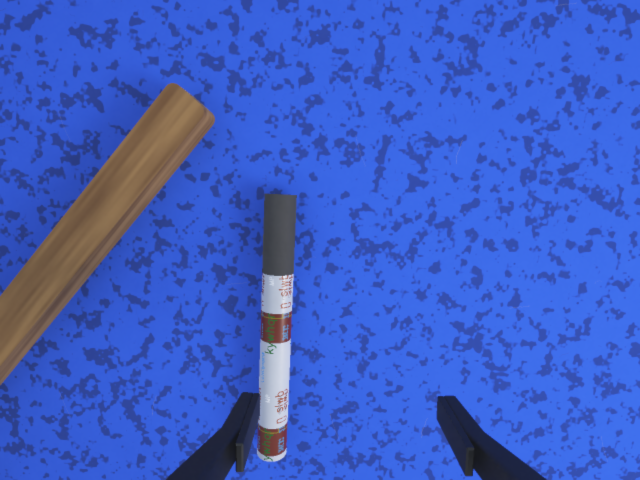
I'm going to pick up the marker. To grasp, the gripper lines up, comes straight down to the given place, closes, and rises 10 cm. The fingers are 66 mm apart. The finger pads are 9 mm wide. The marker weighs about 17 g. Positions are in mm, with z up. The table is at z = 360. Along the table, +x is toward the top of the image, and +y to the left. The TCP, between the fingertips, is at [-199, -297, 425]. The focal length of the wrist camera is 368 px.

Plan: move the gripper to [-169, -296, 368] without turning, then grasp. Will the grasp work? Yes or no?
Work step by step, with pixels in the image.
Open fingertips: [276, 287] and [403, 289]
Their height above the table: 8 mm
Way in: a finger hits the marker at [273, 299].
Answer: No
